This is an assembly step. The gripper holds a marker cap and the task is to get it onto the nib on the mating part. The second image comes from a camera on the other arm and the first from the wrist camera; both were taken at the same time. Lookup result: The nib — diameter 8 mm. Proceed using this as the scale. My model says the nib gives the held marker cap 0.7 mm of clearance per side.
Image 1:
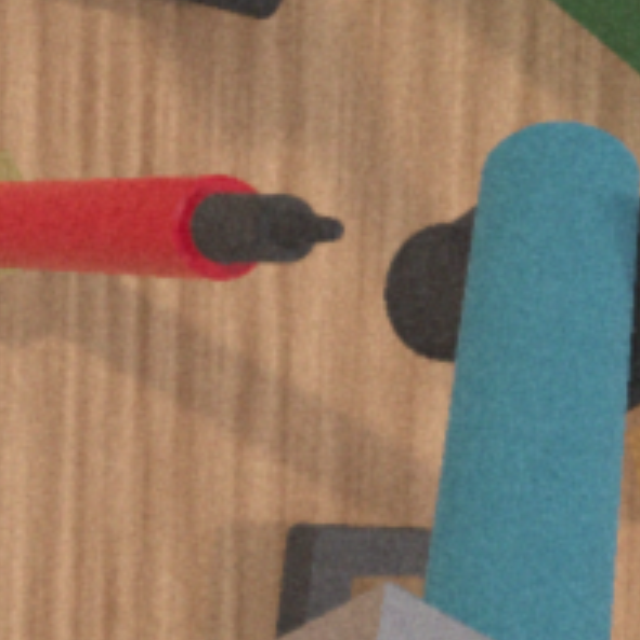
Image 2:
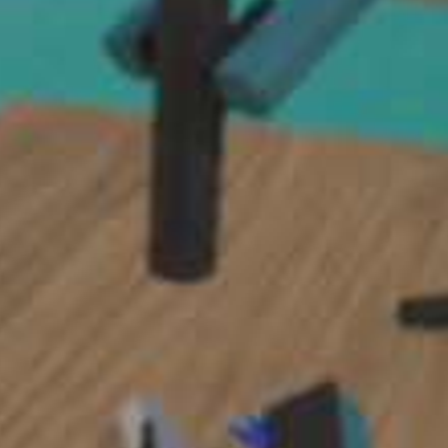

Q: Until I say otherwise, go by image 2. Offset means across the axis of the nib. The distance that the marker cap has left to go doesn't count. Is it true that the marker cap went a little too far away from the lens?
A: Yes

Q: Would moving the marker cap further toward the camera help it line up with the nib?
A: Yes

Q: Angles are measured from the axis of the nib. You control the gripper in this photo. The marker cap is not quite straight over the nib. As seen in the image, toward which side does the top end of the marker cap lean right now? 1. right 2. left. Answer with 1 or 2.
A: 1

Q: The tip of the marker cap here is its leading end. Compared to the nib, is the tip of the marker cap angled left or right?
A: Left.

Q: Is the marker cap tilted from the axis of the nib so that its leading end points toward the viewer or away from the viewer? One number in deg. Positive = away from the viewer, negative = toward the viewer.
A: -1
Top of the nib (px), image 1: [333, 229]
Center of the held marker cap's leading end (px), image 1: [445, 291]
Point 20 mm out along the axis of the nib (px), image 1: [436, 231]
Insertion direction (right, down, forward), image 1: [-0.65, -0.05, 0.76]
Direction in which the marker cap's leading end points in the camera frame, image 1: [-0.63, -0.07, 0.78]
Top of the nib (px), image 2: [147, 423]
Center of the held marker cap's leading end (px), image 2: [181, 270]
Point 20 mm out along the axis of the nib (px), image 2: [147, 327]
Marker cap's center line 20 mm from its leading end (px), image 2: [186, 163]
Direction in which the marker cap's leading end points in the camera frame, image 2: [-0.04, 0.91, 0.42]
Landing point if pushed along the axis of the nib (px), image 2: [180, 412]
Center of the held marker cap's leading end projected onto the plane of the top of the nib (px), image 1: [291, 282]

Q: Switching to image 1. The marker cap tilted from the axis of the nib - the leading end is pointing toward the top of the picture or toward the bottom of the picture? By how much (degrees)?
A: 1° up

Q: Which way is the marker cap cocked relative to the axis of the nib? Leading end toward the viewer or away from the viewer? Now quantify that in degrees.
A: 2° away
